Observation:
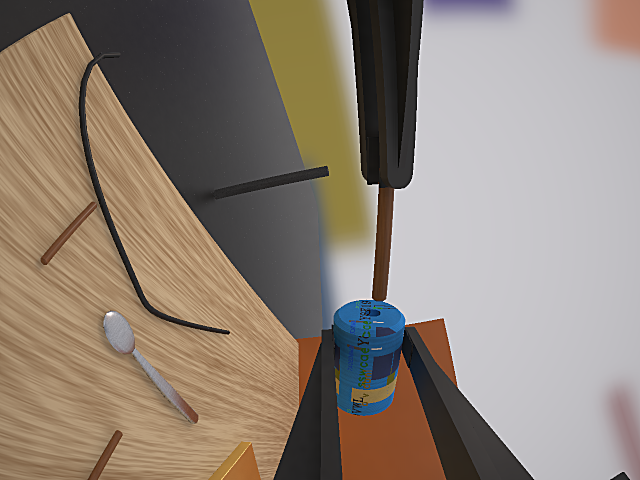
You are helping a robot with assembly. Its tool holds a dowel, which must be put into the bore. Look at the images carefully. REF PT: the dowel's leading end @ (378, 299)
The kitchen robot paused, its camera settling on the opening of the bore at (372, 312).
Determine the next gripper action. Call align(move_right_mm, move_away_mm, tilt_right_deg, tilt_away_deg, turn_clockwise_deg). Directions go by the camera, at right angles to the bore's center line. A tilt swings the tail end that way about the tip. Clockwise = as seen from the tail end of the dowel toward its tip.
align(-2.2, 3.6, -1, -5, 0)
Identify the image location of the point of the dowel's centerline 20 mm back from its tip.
(382, 254)
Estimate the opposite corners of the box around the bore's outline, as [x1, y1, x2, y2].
[365, 309, 380, 316]
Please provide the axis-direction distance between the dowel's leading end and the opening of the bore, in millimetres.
8.6 mm
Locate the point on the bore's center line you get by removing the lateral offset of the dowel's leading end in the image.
(374, 295)
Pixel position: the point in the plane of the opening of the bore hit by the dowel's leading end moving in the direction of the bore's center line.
(377, 317)
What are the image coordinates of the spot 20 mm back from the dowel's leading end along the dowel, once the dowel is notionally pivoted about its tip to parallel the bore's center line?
(382, 255)
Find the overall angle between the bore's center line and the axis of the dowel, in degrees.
5 deg
